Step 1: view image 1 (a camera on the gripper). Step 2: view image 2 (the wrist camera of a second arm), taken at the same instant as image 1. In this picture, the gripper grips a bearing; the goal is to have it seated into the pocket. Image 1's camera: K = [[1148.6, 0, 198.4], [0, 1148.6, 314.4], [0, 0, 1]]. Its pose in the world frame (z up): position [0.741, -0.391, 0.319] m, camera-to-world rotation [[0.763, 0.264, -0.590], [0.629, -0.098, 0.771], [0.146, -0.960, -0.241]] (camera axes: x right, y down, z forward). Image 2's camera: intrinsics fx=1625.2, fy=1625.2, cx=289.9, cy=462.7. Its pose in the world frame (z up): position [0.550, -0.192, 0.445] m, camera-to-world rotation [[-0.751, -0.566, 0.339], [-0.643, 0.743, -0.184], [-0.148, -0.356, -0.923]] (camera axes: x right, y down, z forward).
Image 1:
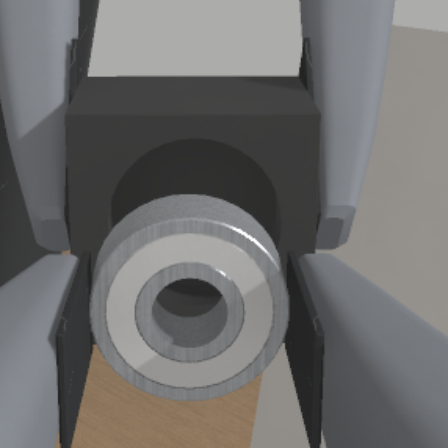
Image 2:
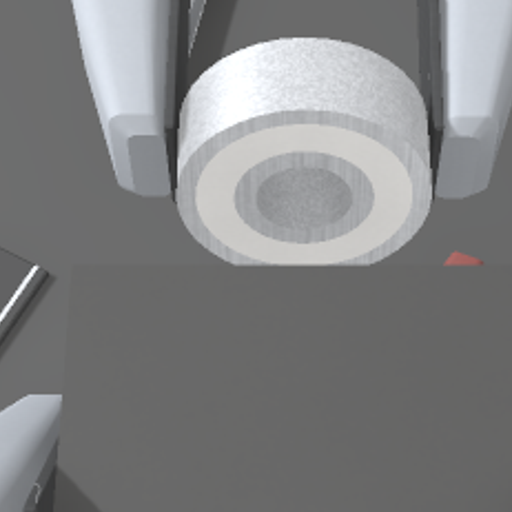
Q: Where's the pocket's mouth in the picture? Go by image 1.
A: (195, 224)
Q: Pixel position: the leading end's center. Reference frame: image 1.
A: (188, 284)
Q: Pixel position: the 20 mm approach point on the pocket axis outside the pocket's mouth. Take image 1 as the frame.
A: (196, 259)
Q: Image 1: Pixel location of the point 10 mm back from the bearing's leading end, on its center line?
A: (189, 310)
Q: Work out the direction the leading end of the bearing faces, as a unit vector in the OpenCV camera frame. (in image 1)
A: [-0.03, -0.41, 0.91]
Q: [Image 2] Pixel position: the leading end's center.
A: (304, 199)
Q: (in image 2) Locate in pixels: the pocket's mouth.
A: (292, 367)
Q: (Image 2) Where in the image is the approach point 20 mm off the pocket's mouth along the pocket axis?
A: (291, 218)
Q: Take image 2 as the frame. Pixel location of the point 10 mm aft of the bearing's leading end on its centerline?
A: (303, 135)
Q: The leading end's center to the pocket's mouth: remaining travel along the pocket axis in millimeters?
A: 24.8 mm
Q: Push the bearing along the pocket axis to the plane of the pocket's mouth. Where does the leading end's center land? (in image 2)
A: (305, 379)
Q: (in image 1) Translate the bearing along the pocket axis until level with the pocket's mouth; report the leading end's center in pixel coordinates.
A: (187, 238)
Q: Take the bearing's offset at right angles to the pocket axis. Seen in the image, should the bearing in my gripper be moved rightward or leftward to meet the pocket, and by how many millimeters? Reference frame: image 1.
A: Rightward, 1.5 mm
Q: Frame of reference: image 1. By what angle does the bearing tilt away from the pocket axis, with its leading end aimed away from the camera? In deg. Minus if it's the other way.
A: -3
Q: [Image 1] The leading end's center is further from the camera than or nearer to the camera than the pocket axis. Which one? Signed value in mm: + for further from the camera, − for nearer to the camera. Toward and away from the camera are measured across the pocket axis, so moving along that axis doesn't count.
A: 2.6
